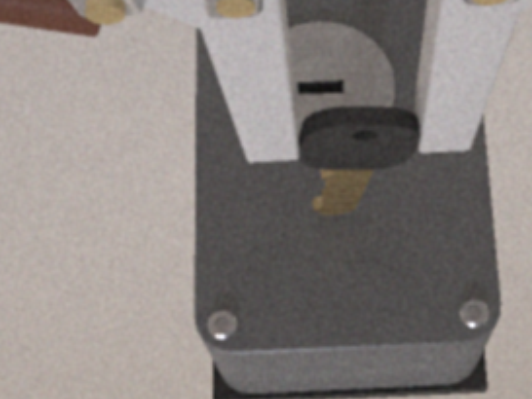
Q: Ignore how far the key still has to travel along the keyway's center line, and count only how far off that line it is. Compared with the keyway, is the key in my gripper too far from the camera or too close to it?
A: It's too close to the camera.
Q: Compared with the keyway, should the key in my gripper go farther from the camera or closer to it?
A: It should go farther from the camera.
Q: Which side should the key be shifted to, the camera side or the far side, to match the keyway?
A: The far side, 26.7 mm.
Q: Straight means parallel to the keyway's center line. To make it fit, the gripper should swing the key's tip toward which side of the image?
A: Right
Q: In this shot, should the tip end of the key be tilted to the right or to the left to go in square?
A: It should be tilted to the right.
